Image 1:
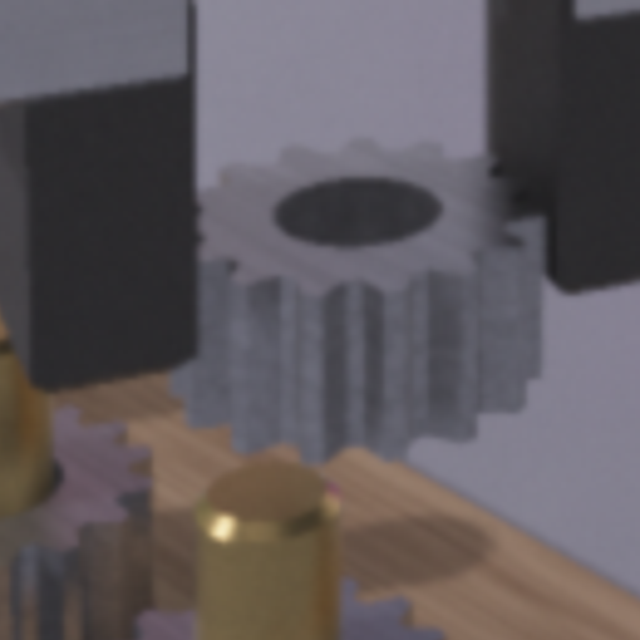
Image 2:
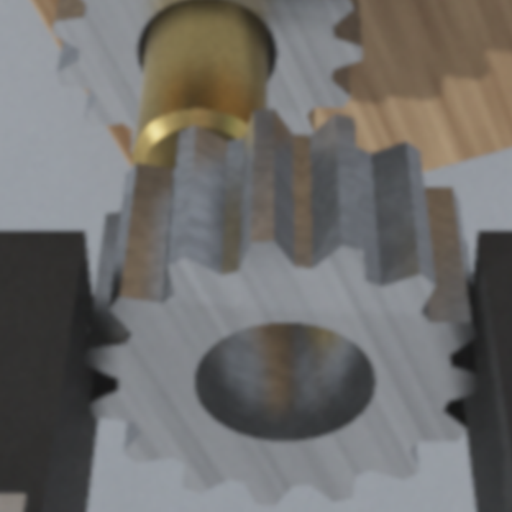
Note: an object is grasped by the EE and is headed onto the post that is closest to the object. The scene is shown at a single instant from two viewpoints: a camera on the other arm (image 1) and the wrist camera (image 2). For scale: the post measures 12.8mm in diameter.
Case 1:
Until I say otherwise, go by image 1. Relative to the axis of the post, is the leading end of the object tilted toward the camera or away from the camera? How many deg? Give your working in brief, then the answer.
If it were straight, the object would be seen about 63° from end-on
It's seen about 63° from end-on
Its back end leans 63 - 63 = 0°
Final answer: 0 degrees

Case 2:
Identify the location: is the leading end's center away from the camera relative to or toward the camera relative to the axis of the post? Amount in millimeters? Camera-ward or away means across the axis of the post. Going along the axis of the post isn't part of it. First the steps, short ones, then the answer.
Image 1: leading end at (358, 372), post at (267, 491)
Image 2: leading end at (284, 247), post at (199, 168)
Let g be the gap along the axis, d the offset away from image 1's camera, and s the offset to the right in image 1
s ≈ 7.9 mm
In image 1 it looks 9.4 mm out along the axis: 0.87 g + 0.49 d - 0.01 s = 9.4
In image 2 it looks 6.5 mm out along the axis: 0.68 g - 0.72 d + 0.14 s = 6.5
Solving: g = 9.9 mm, d = 1.8 mm
Final answer: 1.8 mm away

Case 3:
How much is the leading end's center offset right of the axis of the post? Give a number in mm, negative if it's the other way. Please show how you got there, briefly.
Leading end at (358, 372), post at (267, 491)
Gap along the axis ≈ 9.9 mm
Pushed straight on, it lands at (358, 475)
Its miss has a component of 90.9 px right
Scale that way ≈ 11.54 px/mm
Offset = 90.9 / 11.54 = 7.9 mm
Final answer: +7.9

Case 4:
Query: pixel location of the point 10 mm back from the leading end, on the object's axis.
(357, 267)

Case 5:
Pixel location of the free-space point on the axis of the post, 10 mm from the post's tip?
(266, 386)

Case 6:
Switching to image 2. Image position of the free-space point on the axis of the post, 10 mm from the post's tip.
(194, 245)

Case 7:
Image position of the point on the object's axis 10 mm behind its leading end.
(284, 334)

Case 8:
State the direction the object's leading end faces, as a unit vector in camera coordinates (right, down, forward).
[0.00, -0.58, 0.81]

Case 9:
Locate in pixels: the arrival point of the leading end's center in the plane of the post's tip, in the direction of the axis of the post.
(284, 172)
